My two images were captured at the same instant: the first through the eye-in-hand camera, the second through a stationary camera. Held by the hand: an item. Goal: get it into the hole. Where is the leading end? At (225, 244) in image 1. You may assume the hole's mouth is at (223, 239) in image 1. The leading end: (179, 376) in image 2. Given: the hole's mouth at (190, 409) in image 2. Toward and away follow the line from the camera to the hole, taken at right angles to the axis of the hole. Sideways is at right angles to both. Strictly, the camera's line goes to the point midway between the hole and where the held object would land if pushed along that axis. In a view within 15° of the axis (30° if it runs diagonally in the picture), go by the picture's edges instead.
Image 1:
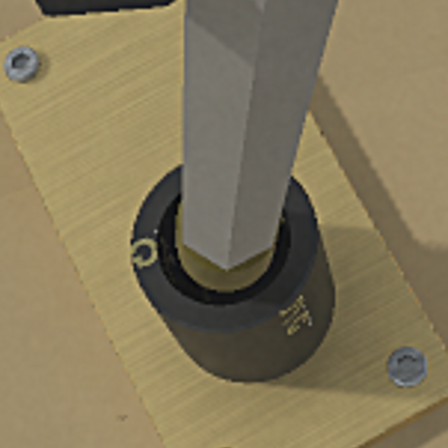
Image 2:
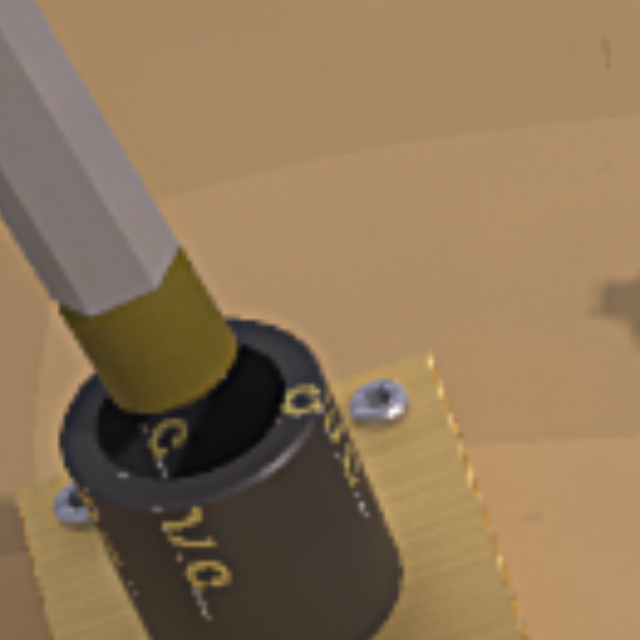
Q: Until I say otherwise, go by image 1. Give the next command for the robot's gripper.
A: Tilt the item's upper end 7° left and 9° farther from the camera, pivoting on its leading end. Then push it straight in.
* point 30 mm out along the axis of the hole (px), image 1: (175, 134)
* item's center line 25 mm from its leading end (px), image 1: (232, 183)
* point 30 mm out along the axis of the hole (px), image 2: (73, 152)
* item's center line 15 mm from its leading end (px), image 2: (96, 240)
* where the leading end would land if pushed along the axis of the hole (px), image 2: (188, 396)
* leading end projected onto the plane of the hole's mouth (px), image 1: (228, 251)
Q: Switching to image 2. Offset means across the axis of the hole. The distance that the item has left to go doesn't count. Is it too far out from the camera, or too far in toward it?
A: Too far out from the camera, 1.6 mm.
